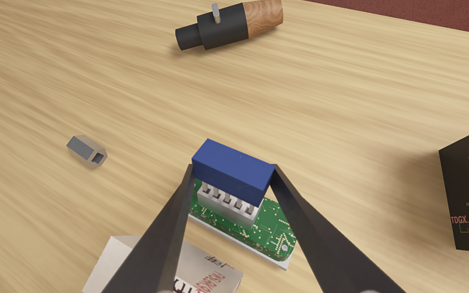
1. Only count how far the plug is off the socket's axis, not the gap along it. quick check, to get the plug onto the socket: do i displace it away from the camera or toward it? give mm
away from the camera, 6 mm

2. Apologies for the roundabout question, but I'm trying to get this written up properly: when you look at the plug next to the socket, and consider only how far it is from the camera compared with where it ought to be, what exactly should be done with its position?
Move it farther from the camera

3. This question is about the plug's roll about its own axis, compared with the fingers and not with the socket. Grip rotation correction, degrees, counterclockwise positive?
+29°

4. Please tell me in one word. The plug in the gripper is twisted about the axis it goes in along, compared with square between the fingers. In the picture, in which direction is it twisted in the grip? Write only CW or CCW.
CW
